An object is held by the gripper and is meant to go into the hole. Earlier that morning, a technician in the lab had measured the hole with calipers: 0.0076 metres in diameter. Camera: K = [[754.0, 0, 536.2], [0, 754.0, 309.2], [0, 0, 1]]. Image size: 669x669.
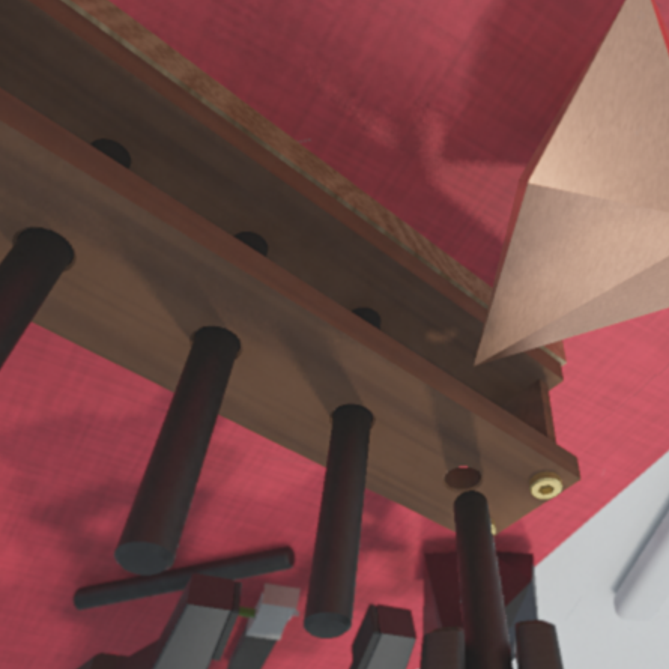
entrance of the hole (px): [462, 479]
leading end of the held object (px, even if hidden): [470, 503]
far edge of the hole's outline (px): [463, 491]
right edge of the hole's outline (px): [481, 479]
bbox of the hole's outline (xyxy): [444, 468, 481, 491]
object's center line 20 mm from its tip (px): [477, 564]
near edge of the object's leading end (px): [469, 491]
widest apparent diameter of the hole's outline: 37 px
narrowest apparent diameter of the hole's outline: 23 px
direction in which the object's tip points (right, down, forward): [-0.15, -0.31, 0.94]
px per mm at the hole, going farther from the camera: 3.0
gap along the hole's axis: 0.005 m
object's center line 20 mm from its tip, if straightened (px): [473, 594]
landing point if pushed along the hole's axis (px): [469, 485]
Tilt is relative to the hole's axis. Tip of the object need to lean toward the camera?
Yes
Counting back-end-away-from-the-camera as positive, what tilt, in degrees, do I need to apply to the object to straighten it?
21.8 degrees
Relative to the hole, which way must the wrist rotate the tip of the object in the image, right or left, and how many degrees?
Right, 2.4 degrees
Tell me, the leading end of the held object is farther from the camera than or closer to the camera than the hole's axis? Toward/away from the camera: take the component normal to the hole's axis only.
farther
